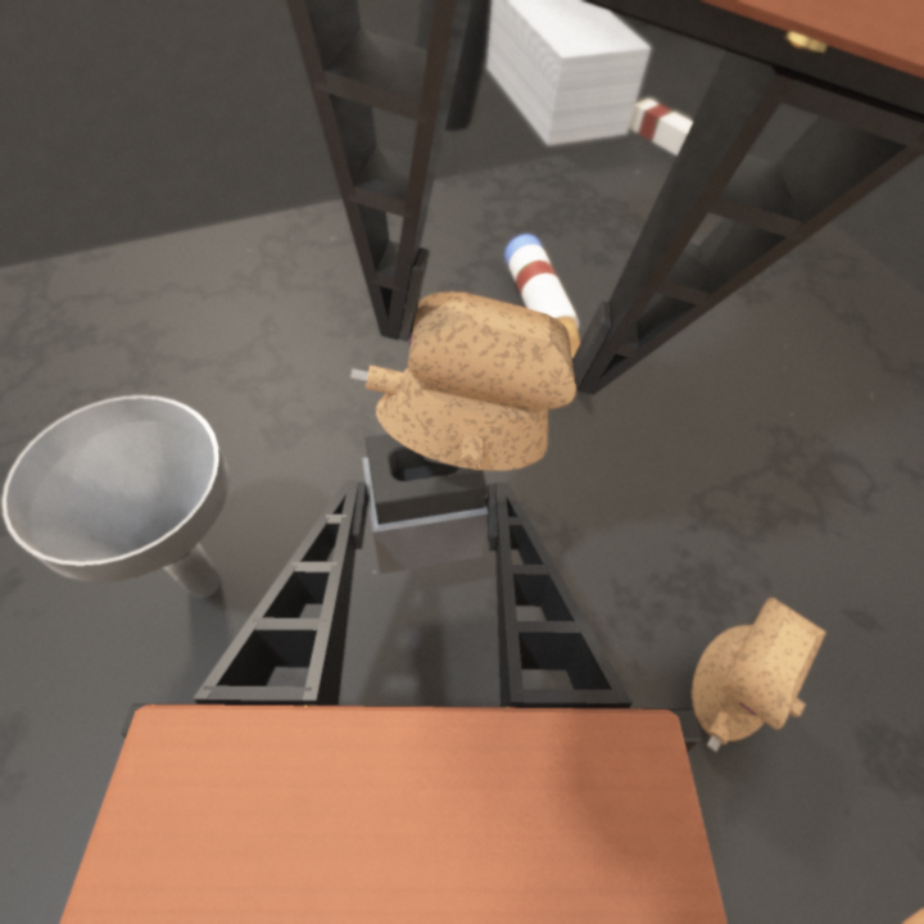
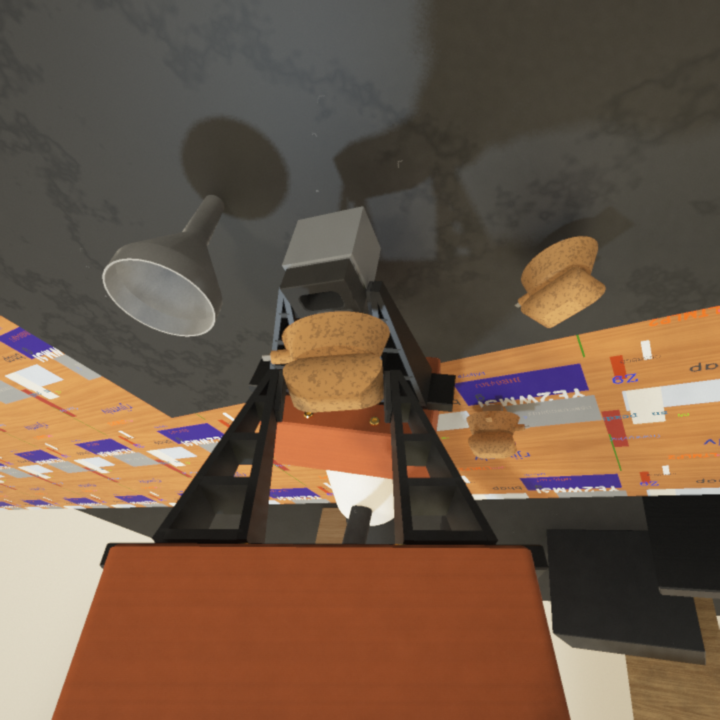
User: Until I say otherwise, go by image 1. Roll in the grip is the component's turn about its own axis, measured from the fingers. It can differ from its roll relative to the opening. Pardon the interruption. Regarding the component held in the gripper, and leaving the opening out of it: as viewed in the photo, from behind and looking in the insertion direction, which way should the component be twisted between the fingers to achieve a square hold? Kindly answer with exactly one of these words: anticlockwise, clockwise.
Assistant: clockwise

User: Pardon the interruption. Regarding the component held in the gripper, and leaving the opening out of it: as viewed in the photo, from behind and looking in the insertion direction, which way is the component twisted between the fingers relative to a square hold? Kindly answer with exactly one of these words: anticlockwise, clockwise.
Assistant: anticlockwise

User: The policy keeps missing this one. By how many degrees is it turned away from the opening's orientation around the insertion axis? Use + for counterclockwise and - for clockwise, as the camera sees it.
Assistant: -15°

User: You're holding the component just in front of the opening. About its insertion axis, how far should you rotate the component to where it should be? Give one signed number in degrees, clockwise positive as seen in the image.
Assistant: -15°

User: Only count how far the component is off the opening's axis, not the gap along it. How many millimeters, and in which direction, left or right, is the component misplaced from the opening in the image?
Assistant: 7 mm, right

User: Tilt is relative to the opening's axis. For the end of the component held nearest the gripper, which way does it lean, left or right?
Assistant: right

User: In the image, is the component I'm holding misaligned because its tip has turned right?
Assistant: No

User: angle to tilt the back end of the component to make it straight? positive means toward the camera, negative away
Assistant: +6°

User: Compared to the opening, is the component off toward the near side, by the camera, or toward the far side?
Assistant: Toward the near side, 2 mm.

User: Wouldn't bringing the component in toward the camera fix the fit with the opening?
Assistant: No
